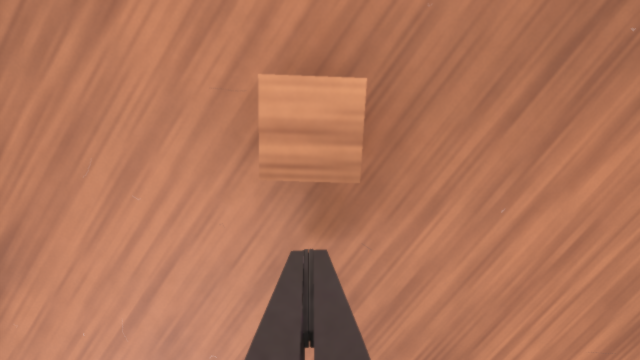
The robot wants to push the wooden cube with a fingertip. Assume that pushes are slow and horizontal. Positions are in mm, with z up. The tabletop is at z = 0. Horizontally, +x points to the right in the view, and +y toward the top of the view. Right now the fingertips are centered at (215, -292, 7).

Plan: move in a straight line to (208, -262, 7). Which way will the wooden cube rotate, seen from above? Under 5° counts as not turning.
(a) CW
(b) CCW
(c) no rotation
a
